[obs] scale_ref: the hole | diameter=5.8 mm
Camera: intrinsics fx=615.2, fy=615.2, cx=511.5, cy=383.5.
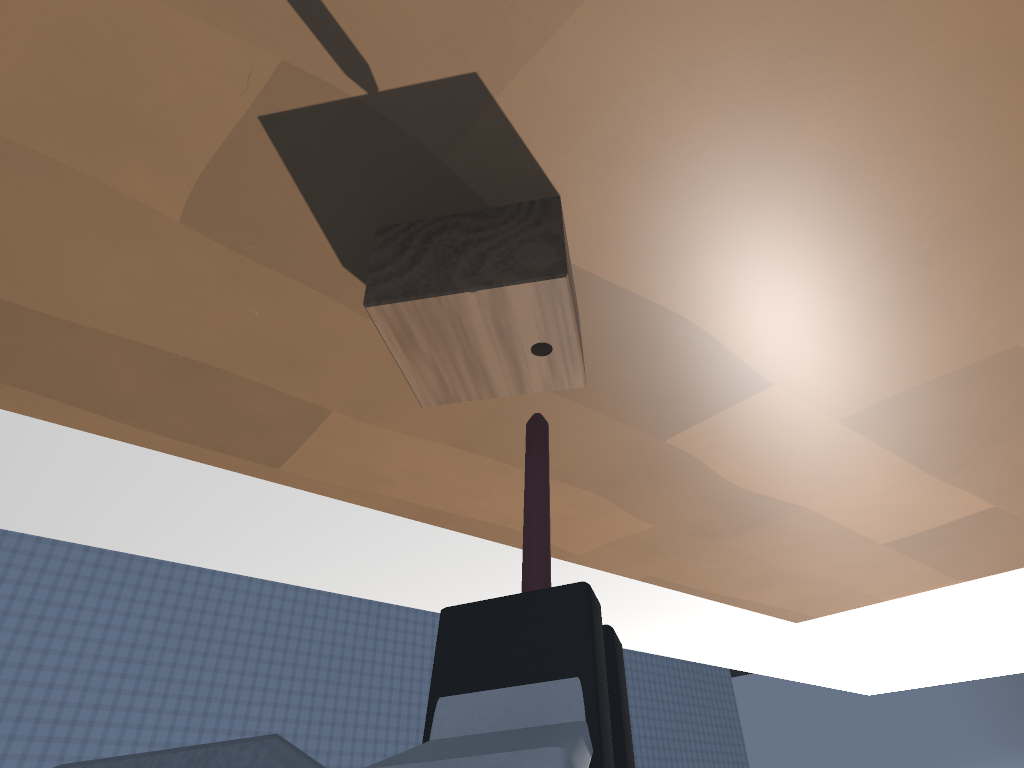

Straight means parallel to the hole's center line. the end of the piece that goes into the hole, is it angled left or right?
right
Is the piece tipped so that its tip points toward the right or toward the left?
Its tip points toward the right.
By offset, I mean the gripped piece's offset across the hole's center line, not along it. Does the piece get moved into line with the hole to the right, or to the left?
right
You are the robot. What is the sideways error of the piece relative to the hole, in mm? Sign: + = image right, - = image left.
-1.9 mm
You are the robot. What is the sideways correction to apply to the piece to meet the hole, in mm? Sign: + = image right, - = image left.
+1.9 mm
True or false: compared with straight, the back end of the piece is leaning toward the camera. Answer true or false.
true
